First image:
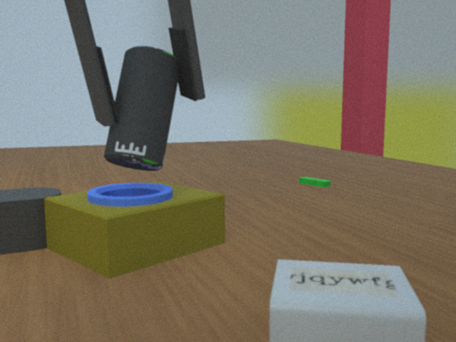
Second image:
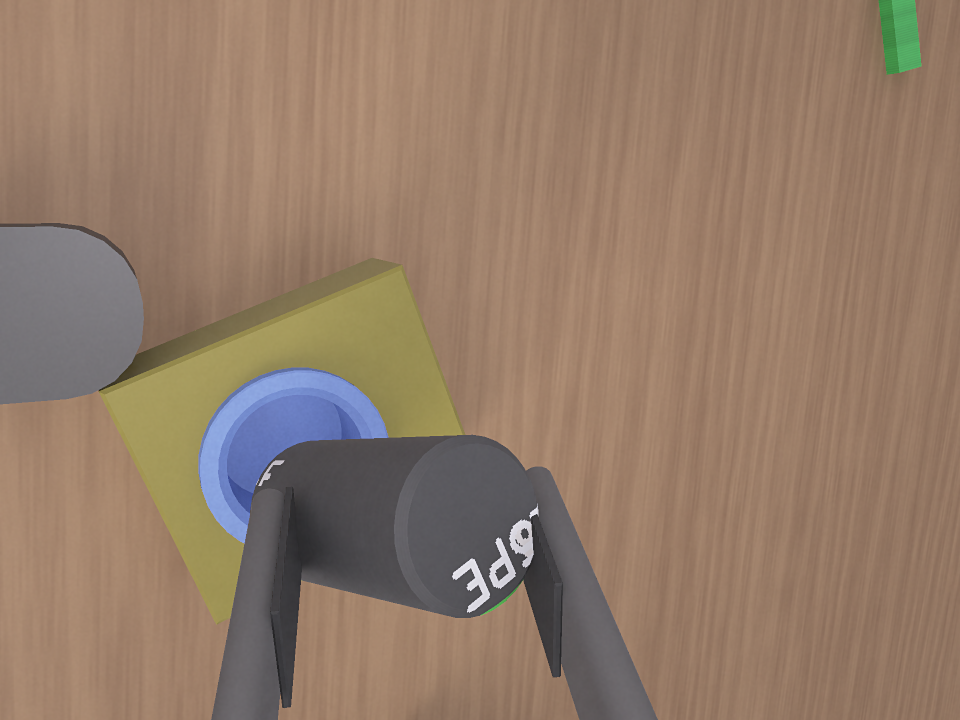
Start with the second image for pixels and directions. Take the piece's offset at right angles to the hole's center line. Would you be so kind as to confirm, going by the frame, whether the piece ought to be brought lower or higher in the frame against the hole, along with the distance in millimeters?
Higher, 5.9 mm
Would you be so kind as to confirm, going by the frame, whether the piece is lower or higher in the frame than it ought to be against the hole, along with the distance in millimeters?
Lower, 5.9 mm
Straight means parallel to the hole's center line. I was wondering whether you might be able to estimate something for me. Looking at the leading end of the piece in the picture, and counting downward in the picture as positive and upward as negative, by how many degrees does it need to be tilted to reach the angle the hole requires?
-13°
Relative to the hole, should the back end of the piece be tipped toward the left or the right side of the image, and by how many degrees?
Toward the left side, 16 degrees
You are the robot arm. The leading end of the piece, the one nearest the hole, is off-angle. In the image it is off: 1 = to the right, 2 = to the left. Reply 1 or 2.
2
